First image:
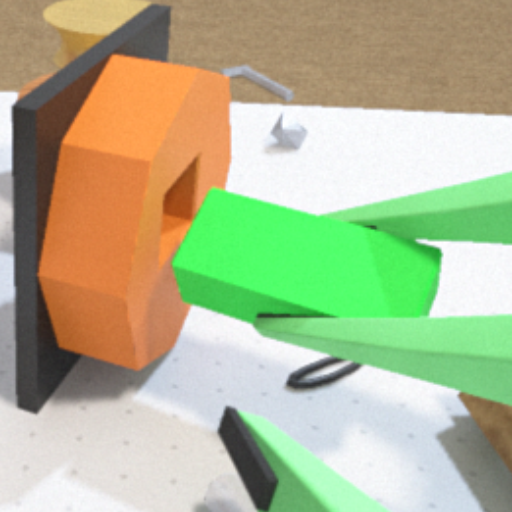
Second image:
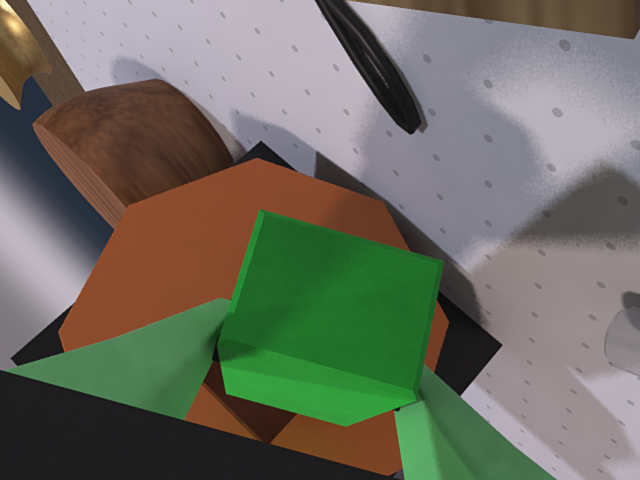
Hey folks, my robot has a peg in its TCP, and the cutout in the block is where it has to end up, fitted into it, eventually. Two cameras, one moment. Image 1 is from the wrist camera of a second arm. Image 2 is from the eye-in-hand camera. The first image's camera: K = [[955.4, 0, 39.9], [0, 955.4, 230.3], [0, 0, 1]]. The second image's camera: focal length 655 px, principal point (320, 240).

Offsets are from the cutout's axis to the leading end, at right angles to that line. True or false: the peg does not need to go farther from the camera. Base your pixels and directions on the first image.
False

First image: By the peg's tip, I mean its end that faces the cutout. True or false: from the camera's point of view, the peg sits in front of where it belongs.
True

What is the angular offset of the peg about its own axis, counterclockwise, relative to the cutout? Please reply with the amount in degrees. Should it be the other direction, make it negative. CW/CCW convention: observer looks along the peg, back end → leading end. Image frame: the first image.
29

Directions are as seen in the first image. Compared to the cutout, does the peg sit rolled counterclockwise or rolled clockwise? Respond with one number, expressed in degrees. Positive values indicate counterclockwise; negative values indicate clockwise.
29

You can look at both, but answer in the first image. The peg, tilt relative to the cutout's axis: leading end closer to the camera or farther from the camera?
farther

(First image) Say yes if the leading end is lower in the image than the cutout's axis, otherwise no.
yes

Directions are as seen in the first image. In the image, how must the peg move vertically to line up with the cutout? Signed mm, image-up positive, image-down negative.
+10.5 mm

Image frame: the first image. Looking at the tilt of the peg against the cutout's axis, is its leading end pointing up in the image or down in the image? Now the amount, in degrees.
3° up

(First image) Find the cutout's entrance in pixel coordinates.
(180, 209)

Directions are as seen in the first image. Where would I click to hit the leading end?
(194, 243)

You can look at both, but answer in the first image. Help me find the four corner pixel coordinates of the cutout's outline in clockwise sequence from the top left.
(200, 153), (193, 221), (159, 267), (164, 196)

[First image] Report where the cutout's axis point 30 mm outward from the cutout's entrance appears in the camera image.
(264, 228)

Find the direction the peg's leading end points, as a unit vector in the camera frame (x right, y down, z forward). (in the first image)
[-0.84, -0.27, 0.47]

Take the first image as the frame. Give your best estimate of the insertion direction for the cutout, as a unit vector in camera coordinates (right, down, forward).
[-0.89, -0.22, 0.39]

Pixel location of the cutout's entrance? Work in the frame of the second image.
(256, 363)

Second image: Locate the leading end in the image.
(297, 366)

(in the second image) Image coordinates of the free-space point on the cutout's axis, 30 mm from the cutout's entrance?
(250, 336)

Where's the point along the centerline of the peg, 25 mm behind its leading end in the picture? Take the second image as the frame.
(306, 351)

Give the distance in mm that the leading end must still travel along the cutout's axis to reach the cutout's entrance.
9.3 mm

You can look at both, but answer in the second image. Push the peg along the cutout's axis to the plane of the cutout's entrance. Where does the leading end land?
(297, 373)

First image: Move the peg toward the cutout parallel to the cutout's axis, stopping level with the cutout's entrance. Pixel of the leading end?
(168, 237)

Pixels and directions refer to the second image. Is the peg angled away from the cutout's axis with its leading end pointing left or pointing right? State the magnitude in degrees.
4° left
